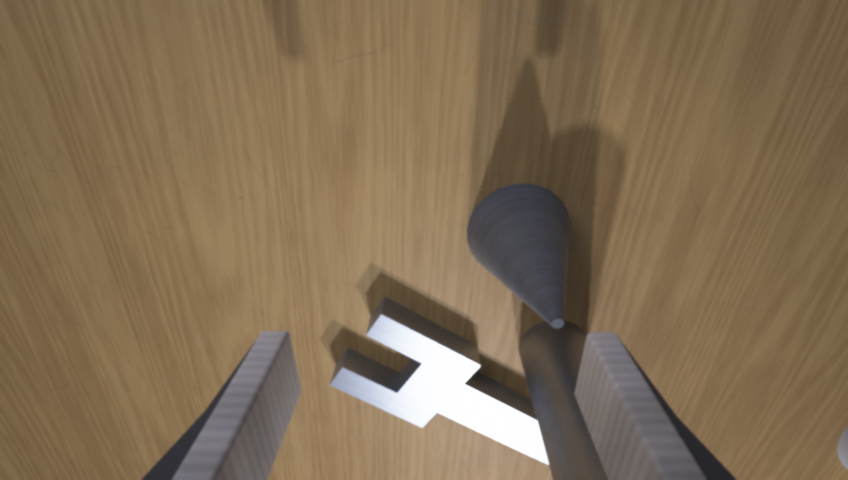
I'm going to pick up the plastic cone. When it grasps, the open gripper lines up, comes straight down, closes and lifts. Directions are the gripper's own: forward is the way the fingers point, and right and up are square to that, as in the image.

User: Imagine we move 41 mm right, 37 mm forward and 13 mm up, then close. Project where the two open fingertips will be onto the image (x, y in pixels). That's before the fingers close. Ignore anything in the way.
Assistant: (439, 258) and (670, 258)

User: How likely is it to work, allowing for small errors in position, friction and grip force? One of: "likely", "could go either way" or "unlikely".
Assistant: likely

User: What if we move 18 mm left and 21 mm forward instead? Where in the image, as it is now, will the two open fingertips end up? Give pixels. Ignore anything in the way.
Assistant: (262, 316) and (502, 317)

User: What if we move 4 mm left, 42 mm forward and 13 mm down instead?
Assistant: (325, 311) and (527, 311)

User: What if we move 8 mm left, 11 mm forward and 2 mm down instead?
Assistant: (283, 342) and (541, 344)

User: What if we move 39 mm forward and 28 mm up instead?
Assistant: (319, 216) and (554, 215)
